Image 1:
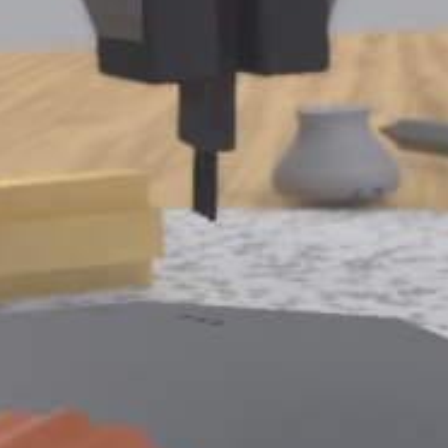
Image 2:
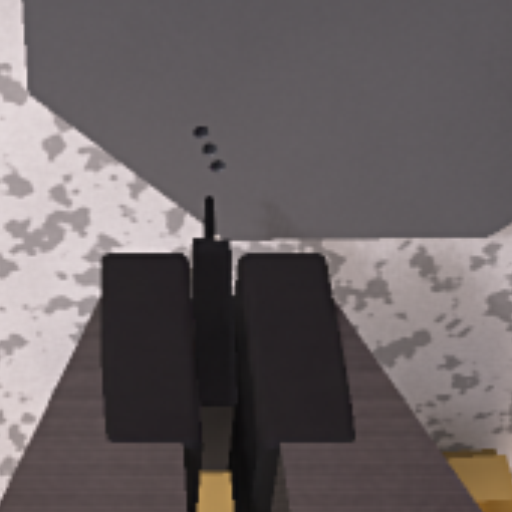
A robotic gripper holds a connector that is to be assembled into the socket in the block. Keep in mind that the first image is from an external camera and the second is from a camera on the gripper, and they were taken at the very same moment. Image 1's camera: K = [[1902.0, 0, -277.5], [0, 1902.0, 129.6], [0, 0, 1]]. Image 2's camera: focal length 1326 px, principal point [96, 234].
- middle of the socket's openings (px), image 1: [200, 319]
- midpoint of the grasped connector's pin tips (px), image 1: [204, 216]
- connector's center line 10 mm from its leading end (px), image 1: [206, 125]
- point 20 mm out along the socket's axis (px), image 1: [191, 137]
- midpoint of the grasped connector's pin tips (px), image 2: [207, 220]
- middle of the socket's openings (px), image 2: [209, 149]
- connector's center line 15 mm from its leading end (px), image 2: [210, 325]
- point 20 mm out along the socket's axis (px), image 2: [223, 284]
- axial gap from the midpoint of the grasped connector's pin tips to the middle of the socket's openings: 11 mm
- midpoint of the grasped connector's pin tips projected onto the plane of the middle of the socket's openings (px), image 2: [200, 147]
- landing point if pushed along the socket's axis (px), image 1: [209, 319]

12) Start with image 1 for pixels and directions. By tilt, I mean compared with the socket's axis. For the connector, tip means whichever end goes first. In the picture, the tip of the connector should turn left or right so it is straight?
right

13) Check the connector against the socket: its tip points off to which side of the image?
Left

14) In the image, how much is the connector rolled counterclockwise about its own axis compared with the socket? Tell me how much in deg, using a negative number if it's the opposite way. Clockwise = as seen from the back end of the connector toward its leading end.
-24
